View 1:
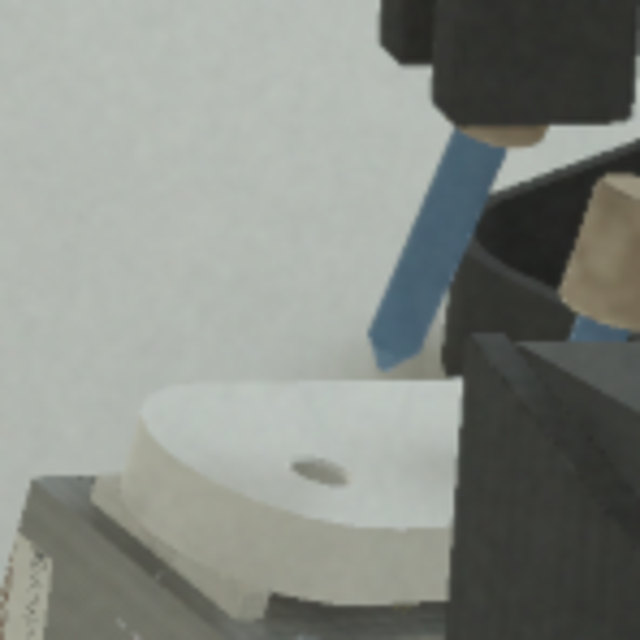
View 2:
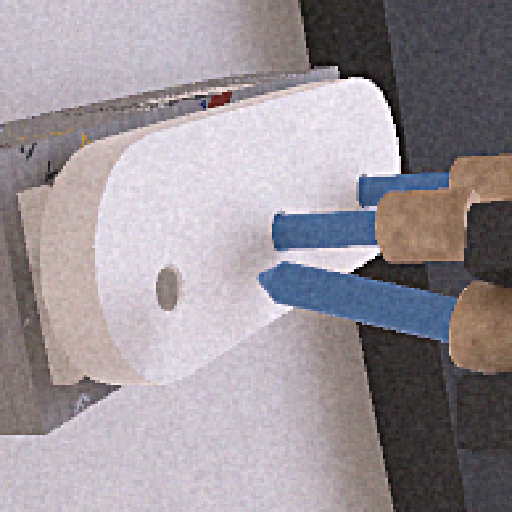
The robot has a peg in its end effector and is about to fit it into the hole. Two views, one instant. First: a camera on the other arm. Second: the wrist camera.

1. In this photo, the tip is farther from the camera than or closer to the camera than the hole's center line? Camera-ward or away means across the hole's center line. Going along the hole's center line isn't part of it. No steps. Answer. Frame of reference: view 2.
Farther

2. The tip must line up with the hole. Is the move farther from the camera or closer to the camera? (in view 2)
Closer

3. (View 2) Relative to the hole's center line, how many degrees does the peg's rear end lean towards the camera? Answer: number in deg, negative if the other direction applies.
2.8

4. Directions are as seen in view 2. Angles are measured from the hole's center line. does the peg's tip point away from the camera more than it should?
yes
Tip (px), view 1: [382, 367]
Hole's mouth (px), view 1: [320, 470]
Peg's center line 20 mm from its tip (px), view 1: [461, 184]
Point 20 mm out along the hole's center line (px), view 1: [384, 270]
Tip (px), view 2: [259, 277]
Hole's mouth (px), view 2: [170, 289]
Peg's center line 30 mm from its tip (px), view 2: [493, 329]
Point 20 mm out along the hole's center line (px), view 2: [320, 283]
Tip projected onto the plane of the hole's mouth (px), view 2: [185, 280]
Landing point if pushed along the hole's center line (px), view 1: [350, 469]
